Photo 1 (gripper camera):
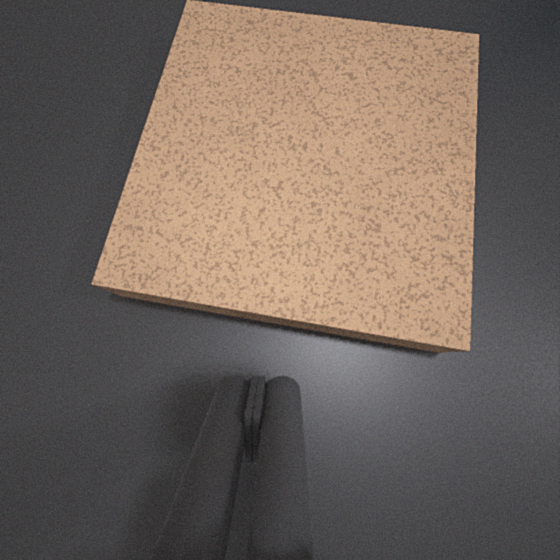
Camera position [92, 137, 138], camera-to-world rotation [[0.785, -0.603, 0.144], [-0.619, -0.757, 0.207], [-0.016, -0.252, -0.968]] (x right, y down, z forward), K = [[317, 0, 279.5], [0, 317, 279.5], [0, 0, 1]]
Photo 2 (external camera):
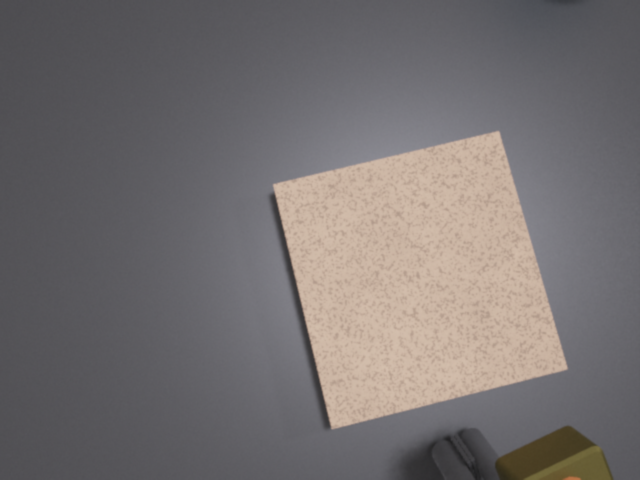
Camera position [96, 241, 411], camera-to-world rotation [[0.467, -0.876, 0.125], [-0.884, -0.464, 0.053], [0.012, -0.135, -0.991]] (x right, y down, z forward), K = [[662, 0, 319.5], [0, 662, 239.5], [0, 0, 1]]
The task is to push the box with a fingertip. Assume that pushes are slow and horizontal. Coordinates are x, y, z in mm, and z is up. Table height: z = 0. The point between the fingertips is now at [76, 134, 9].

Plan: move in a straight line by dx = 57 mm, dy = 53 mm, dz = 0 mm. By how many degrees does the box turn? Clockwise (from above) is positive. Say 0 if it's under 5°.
0
